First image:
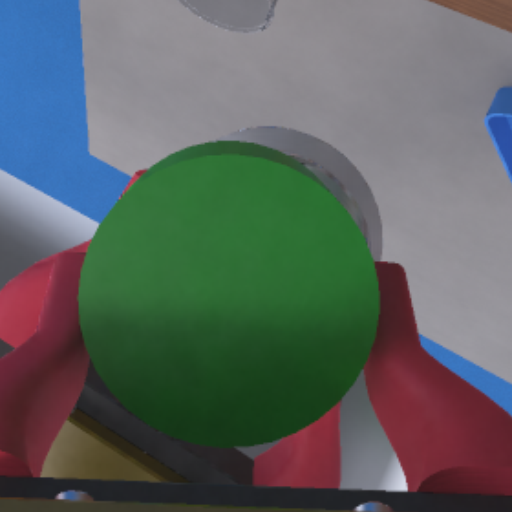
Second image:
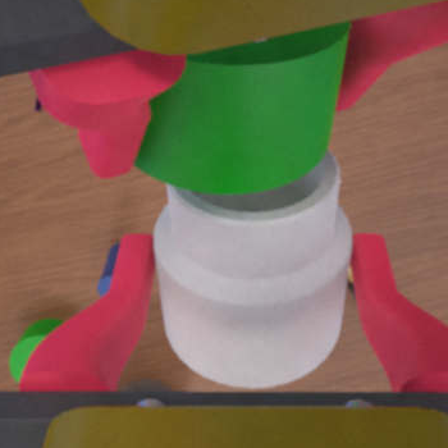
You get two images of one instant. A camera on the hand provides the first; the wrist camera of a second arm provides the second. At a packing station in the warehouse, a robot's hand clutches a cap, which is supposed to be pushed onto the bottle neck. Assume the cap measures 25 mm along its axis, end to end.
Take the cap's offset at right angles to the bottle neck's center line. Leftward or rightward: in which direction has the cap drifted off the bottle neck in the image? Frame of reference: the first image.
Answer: Leftward
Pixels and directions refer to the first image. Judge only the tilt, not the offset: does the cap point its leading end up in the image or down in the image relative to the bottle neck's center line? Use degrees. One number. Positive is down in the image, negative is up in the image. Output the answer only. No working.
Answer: -3
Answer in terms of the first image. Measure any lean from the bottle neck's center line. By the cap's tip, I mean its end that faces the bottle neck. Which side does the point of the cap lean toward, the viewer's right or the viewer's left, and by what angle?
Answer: The viewer's left, 2°
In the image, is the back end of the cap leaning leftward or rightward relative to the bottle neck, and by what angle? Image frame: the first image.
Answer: Rightward, 2°
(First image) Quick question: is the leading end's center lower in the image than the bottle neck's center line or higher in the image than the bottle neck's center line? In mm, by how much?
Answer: higher, 0.2 mm
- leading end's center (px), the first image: (228, 265)
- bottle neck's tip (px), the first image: (268, 255)
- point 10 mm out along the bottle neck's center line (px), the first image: (268, 264)
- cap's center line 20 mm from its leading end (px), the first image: (227, 295)
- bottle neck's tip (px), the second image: (252, 166)
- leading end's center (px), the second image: (223, 127)
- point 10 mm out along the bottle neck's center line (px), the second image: (252, 126)
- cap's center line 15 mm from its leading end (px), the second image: (225, 58)
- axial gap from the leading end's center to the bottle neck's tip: 12.2 mm
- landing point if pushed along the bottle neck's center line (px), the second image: (225, 176)
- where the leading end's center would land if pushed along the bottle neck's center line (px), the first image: (230, 253)
